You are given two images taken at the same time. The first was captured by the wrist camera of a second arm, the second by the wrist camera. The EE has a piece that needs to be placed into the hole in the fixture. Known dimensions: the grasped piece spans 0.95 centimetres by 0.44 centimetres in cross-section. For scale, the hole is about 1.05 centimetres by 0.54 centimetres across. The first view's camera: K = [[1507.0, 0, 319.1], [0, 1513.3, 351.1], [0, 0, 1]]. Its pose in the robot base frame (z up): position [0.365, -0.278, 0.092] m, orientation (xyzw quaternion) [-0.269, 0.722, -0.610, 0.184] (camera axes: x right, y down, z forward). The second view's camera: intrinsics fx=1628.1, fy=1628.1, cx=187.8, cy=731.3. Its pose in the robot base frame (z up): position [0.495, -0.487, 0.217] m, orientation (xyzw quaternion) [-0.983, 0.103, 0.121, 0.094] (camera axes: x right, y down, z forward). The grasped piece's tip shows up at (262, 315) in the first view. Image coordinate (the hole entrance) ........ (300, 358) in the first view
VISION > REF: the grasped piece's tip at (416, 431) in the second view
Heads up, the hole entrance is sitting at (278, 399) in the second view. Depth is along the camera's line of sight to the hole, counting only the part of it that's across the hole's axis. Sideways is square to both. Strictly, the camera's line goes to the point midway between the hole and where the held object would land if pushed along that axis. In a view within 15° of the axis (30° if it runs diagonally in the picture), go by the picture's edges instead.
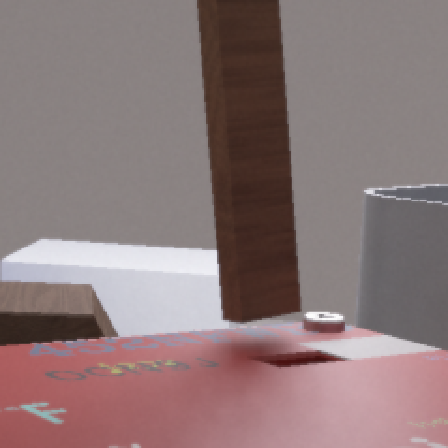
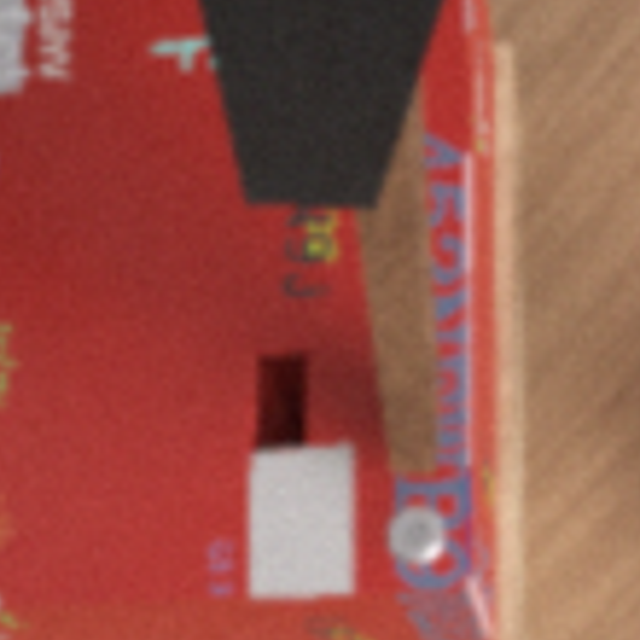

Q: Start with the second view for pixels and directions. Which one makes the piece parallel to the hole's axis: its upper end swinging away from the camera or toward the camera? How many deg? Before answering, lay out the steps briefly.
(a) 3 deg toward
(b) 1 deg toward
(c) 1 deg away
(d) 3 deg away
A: Lower end at (416, 431)
30 mm back along its center line: (400, 274)
If it were straight, that would be at (371, 310)
The difference has a component of 20.1 px away from the camera
At about 11.05 px/mm, that's 20.1 / 11.05 = 1.8 mm
Its upper end leans asin(1.8 / 30) = 3° that way, so its lower end points toward the camera
Answer: a
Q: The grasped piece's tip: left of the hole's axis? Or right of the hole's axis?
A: right
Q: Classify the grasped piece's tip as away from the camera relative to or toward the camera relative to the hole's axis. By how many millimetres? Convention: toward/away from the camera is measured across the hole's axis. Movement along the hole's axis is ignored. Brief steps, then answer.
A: The second view: lower end at (416, 431), hole at (278, 399)
The first view: lower end at (262, 315), hole at (300, 358)
Let g be the gap along the axis, d the offset away from the second view's camera, and s the offset to the right in the second view
s ≈ 11.2 mm
In the second view it looks -9.9 mm out along the axis: 0.41 g + 0.91 d - 0.07 s = -9.9
In the first view it looks 5.2 mm out along the axis: 0.98 g - 0.17 d + 0.08 s = 5.2
Solving: g = 2.5 mm, d = -11.1 mm
Answer: 11.1 mm toward
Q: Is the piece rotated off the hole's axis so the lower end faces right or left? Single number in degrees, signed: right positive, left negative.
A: -7
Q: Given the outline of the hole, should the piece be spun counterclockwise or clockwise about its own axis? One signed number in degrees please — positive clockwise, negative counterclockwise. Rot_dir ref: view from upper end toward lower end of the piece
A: -2
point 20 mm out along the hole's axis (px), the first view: (310, 192)
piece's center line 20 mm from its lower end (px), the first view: (250, 160)
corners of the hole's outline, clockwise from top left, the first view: (252, 357), (319, 351), (347, 359), (280, 366)
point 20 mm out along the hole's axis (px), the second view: (234, 323)
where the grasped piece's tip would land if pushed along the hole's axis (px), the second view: (419, 439)
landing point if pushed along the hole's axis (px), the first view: (261, 334)
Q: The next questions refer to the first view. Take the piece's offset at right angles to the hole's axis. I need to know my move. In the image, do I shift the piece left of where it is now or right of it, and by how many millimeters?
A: Right of it, 5.1 mm
